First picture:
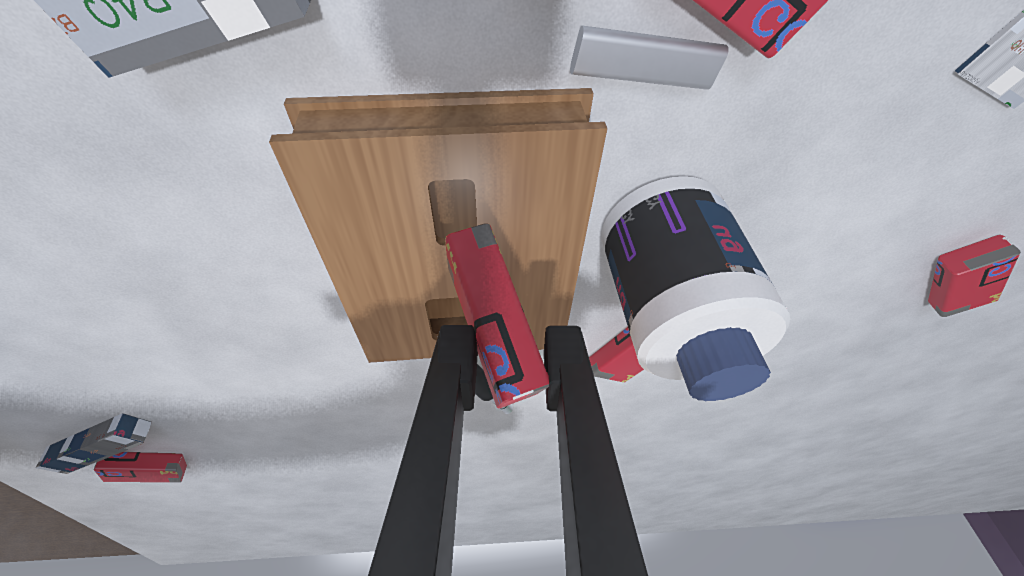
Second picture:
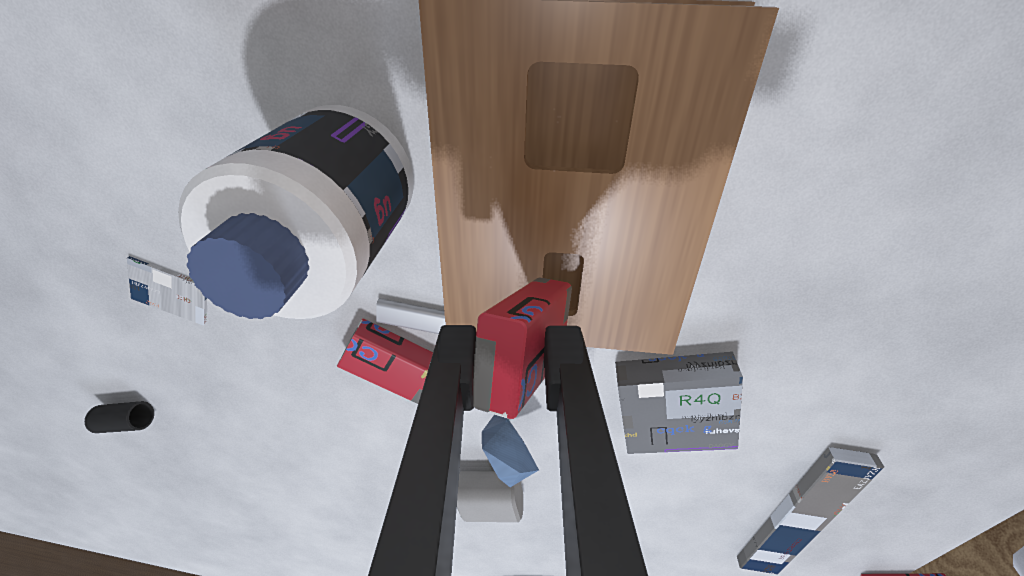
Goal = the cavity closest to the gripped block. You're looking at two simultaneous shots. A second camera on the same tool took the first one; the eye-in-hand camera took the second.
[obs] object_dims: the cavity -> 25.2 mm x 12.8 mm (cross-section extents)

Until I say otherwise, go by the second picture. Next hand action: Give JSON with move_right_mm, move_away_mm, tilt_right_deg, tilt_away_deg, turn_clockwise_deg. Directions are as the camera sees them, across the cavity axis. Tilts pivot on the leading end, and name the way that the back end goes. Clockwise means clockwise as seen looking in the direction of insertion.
{"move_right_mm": 3.3, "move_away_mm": -1.7, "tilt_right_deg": 15, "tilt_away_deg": 22, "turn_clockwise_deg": 1}
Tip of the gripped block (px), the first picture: (467, 247)
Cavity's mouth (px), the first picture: (454, 214)
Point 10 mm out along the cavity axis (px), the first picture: (455, 239)
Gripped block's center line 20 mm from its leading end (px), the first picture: (492, 315)
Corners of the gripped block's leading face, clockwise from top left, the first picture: (445, 234), (488, 222), (485, 257), (449, 268)
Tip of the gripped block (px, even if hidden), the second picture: (549, 317)
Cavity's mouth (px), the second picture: (561, 285)
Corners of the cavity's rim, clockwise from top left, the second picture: (544, 251), (584, 254), (576, 316), (540, 313)
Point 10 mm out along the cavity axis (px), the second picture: (560, 303)
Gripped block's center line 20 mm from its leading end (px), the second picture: (528, 337)
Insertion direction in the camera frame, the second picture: [0.11, -0.58, 0.81]
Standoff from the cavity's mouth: 15 mm
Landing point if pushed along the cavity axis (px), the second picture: (551, 289)
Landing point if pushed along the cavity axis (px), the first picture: (465, 209)
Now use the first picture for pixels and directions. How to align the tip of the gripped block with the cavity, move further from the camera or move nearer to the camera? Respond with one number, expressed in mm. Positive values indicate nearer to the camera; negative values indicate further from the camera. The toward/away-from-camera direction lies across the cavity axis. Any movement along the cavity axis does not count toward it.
-2
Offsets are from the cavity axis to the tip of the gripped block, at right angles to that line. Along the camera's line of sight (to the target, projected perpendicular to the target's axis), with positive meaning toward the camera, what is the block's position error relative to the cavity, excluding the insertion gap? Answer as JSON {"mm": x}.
{"mm": 2}
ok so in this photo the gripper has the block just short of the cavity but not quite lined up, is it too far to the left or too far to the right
too far to the right
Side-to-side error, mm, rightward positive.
3 mm
